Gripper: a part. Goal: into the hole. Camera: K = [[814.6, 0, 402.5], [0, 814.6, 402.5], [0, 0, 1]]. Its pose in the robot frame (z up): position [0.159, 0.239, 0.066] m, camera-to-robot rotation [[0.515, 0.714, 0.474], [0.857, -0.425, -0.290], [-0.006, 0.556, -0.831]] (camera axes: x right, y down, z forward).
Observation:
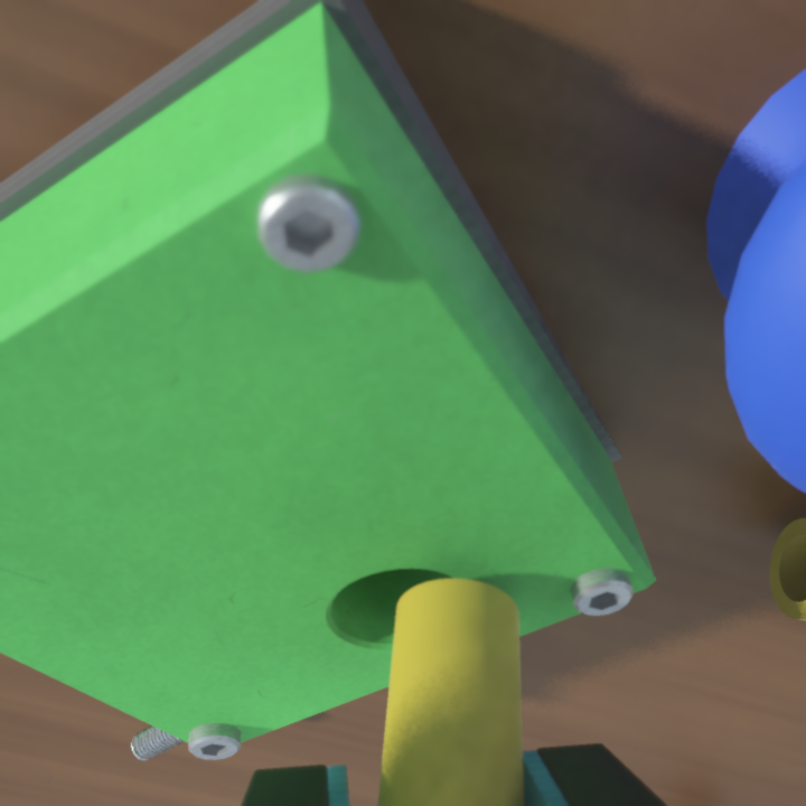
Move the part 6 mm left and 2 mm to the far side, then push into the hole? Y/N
No. Tilt the part's back end 10° right, pivoting on its tip. Then make that move, and push it straight in.

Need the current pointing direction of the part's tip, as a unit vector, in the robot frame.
[-0.11, 0.15, -0.98]

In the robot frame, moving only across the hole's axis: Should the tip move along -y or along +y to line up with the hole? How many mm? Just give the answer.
-y, 7 mm

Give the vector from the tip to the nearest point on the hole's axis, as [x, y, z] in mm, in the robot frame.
[-1.1, -6.5, 0.2]

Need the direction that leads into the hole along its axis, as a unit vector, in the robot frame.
[-0.20, 0.00, -0.98]

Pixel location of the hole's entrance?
(399, 611)

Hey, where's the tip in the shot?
(457, 614)

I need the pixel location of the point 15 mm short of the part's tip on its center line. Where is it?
(452, 748)

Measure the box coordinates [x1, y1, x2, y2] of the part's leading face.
[397, 578, 518, 645]

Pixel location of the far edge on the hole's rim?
(406, 646)

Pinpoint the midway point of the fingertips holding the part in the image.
(433, 802)

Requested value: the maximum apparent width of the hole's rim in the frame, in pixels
138 px

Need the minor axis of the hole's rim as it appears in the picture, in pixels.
74 px

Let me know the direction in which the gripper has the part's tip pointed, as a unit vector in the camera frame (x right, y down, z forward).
[0.08, -0.69, 0.72]

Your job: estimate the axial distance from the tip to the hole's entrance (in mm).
2 mm

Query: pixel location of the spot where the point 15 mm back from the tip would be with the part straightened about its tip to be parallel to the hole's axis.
(479, 748)
